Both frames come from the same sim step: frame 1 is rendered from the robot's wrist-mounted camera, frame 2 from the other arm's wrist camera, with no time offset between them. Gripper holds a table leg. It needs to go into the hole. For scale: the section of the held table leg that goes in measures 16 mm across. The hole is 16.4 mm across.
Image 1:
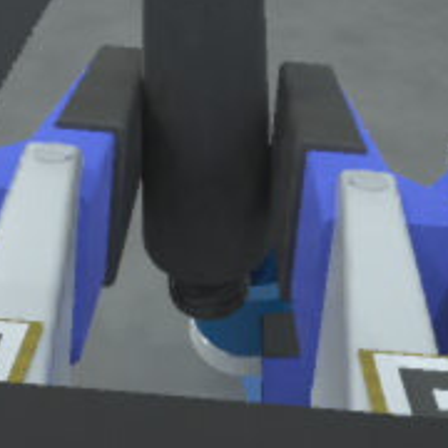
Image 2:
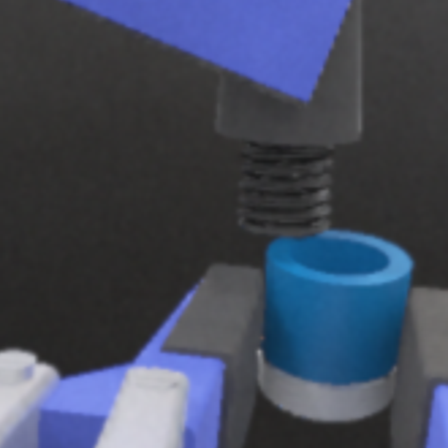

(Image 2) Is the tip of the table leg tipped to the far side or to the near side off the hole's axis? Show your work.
Tip at (283, 226)
10 mm back along its center line: (286, 168)
If it were straight, that would be at (288, 169)
The difference has a component of 1.5 px to the far side
At about 1.65 px/mm, that's 1.5 / 1.65 = 0.9 mm
Its rear end leans asin(0.9 / 10) = 5° that way, so its tip points to the near side
Answer: Near side
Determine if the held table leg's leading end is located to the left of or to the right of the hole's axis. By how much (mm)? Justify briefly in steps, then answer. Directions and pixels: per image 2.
Tip at (283, 226), hole at (339, 255)
Gap along the axis ≈ 0.8 mm
Pushed straight in, it lands at (283, 230)
Its miss has a component of 58.1 px left
Scale that way ≈ 6.03 px/mm
Offset = 58.1 / 6.03 = 9.6 mm
Answer: Left, 9.6 mm
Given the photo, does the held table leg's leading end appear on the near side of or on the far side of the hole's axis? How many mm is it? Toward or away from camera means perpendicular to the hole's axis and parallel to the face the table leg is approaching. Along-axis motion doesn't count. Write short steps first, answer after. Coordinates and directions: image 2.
Image 2: tip at (283, 226), hole at (339, 255)
Image 1: tip at (209, 288), hole at (253, 253)
Let g be the gap along the axis, d the offset away from image 2's camera, and s the offset to the right in image 2
s ≈ -9.6 mm
In image 2 it looks 4.0 mm out along the axis: 0.93 g + 0.36 d + 0.01 s = 4.0
In image 1 it looks -7.4 mm across the axis (right is positive): -0.98 d - 0.18 s = -7.4
Solving: g = 0.8 mm, d = 9.3 mm
Answer: Far side, 9.3 mm
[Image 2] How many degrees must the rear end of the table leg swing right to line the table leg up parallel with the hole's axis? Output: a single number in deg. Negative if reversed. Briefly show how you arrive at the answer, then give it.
Tip at (283, 226)
10 mm back along its center line: (286, 168)
If it were straight, that would be at (288, 169)
The difference has a component of 2.1 px left
At about 5.99 px/mm, that's 2.1 / 5.99 = 0.4 mm
Its rear end leans asin(0.4 / 10) = 2° that way, so its tip points right
Answer: 2
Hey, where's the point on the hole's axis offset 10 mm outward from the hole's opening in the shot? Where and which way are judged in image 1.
(258, 218)
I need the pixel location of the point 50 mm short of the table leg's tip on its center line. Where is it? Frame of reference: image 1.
(205, 81)
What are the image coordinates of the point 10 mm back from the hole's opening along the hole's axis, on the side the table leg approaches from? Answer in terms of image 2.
(345, 196)
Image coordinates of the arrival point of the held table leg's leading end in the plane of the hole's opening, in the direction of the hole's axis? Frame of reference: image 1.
(209, 291)
